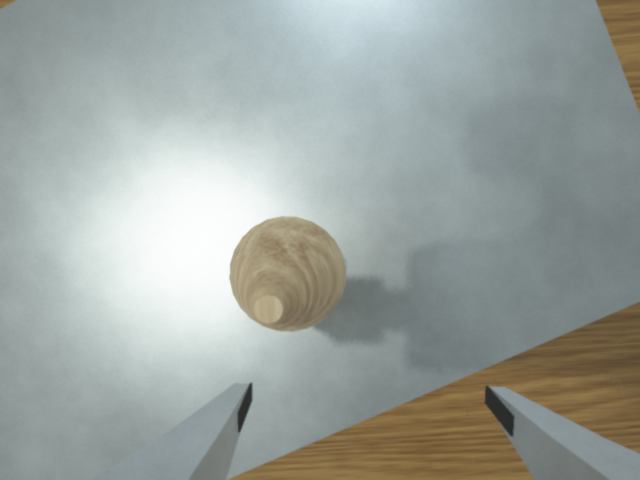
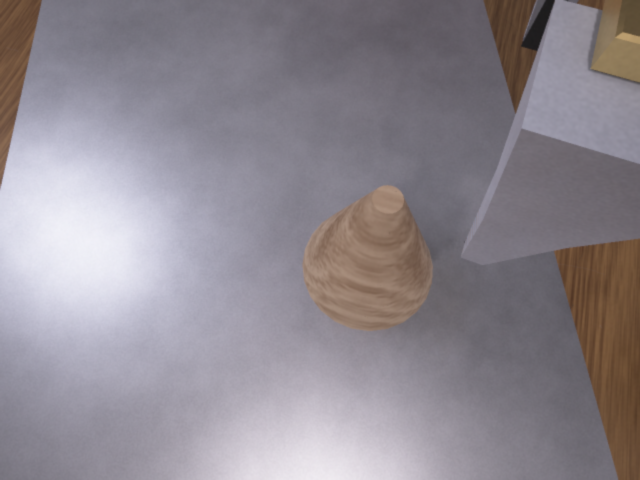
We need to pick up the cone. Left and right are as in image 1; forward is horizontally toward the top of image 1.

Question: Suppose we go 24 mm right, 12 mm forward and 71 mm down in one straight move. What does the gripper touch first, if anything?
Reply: The cone
